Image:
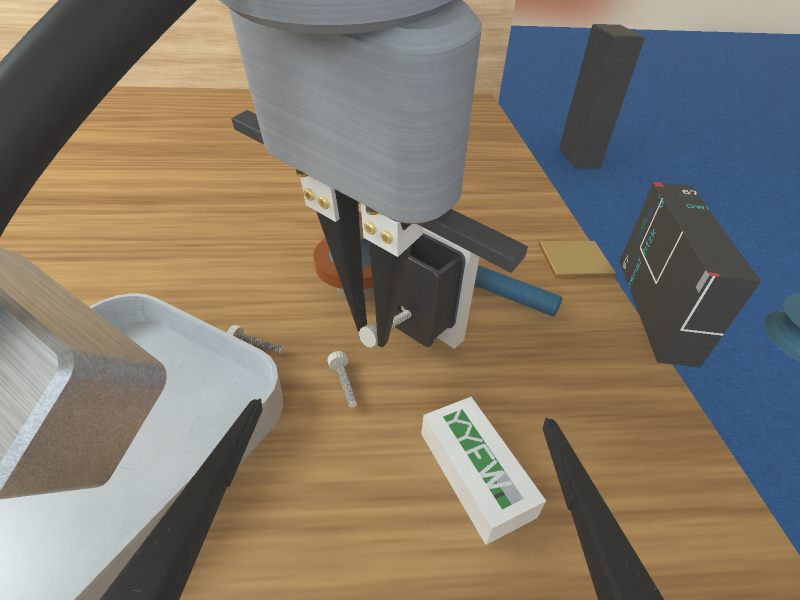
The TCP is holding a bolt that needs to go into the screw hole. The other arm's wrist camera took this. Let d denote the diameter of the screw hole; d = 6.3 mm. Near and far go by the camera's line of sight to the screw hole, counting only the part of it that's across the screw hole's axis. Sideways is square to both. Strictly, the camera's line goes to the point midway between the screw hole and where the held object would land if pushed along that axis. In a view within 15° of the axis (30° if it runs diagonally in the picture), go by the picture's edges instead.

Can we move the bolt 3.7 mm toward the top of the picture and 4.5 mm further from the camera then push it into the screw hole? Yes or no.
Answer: No. Tilt the bolt's rear end 5° toward the bottom of the picture and 11° further from the camera, pivoting on its leading end. Then make that move, and guide it straight in.
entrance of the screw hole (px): [401, 310]
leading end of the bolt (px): [408, 313]
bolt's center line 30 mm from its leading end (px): [375, 332]
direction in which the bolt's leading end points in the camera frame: [0.60, -0.32, 0.73]
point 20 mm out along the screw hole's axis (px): [378, 327]
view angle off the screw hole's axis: 55°

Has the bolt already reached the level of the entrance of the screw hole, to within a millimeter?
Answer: yes
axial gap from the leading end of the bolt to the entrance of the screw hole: 0.6 mm
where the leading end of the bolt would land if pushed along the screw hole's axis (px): [408, 313]
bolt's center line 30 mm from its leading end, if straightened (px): [373, 340]
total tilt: 12°
